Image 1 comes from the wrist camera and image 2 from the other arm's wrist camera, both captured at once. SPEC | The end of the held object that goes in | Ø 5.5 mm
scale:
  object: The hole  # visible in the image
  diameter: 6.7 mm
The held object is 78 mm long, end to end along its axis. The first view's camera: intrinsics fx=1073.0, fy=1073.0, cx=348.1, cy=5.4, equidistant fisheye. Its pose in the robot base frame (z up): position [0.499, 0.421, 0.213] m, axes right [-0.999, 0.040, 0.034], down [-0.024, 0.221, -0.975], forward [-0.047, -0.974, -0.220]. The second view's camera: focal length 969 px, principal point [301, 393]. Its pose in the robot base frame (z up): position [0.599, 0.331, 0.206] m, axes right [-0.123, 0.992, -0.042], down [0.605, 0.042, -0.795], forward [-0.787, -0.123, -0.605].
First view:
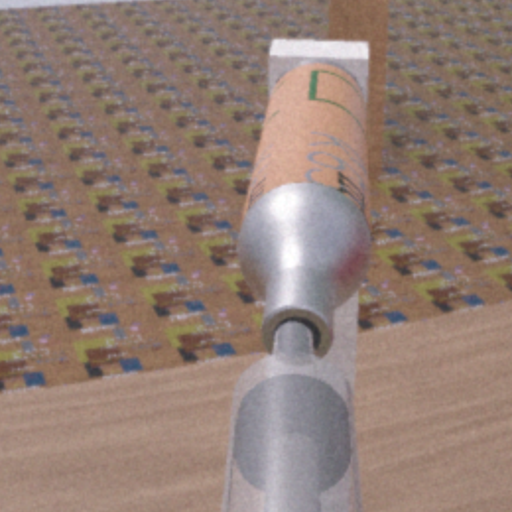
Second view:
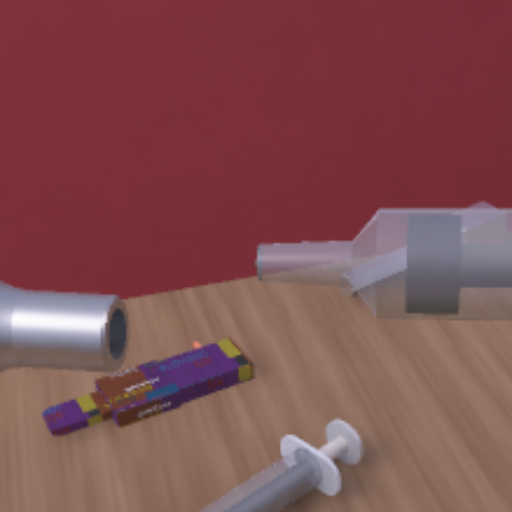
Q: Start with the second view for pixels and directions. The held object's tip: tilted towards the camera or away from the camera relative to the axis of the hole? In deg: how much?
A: 1 degree towards
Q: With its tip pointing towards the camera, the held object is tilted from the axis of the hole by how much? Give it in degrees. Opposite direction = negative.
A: 1
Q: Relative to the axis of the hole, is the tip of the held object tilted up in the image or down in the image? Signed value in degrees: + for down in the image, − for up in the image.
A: 2
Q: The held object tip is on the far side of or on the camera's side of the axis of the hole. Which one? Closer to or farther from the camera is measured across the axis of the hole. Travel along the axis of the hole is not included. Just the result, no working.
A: Camera's side
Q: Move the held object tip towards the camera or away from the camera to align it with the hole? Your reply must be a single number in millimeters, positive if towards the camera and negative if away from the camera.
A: -6
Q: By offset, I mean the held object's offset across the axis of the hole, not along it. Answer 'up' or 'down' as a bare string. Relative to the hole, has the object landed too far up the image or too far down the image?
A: up
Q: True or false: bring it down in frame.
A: True
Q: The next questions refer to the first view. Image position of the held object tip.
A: [293, 338]
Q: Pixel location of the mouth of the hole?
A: [296, 337]
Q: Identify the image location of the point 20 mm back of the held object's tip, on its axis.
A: [292, 433]
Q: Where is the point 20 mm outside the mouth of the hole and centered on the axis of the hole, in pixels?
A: [289, 418]
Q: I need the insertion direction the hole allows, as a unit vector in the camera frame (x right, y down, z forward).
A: [0.00, -0.22, 0.98]
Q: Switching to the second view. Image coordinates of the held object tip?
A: [259, 262]
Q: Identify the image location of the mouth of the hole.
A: [117, 334]
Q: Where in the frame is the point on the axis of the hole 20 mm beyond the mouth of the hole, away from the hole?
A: [269, 343]
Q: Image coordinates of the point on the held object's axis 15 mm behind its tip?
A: [385, 264]
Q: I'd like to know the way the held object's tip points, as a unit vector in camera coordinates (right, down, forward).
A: [-0.99, -0.03, 0.13]
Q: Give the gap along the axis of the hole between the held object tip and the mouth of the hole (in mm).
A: 20
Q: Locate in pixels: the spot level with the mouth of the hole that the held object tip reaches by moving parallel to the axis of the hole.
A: [103, 255]
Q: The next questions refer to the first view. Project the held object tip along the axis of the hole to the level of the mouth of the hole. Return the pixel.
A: [300, 264]
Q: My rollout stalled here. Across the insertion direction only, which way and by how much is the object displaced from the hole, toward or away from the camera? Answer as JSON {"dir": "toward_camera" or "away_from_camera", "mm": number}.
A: {"dir": "toward_camera", "mm": 11}
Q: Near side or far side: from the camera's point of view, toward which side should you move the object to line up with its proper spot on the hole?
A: Far side
